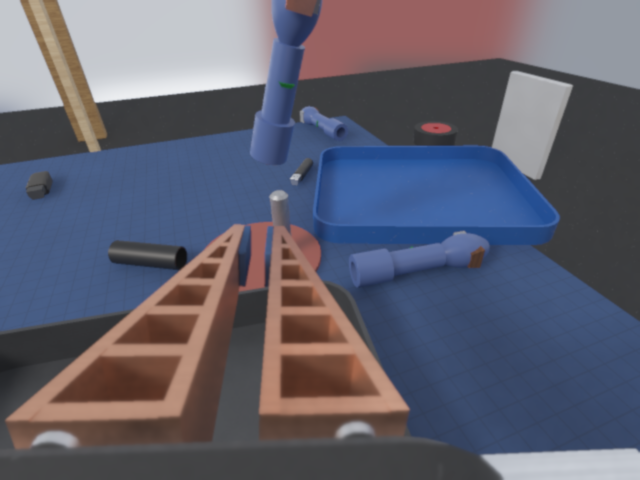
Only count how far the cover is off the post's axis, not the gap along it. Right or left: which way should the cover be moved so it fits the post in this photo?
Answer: right
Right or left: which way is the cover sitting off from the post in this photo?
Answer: left
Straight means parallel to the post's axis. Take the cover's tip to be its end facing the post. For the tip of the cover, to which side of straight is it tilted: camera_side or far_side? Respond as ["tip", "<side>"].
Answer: ["tip", "far_side"]
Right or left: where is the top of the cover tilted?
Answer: right
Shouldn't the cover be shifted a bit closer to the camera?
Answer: No
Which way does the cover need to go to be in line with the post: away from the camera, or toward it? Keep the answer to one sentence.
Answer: It needs to go away from the camera.
